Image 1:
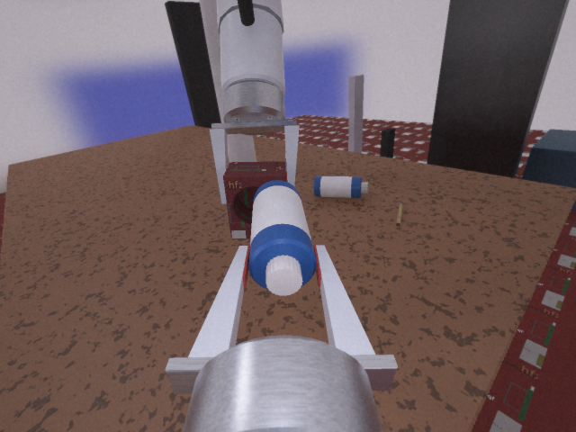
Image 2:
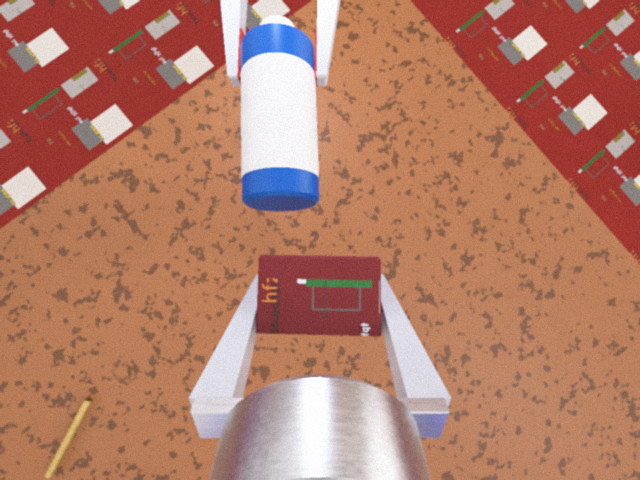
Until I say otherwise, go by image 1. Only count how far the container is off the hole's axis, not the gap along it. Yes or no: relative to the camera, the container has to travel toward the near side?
No
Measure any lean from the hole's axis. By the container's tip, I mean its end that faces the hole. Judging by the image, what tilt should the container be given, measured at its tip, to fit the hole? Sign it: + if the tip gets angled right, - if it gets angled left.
3°
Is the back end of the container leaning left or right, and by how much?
Right, 3°
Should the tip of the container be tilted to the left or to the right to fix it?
The tip should be tilted to the right.
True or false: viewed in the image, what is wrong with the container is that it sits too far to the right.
True
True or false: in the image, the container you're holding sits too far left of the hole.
False
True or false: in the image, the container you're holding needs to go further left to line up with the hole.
True
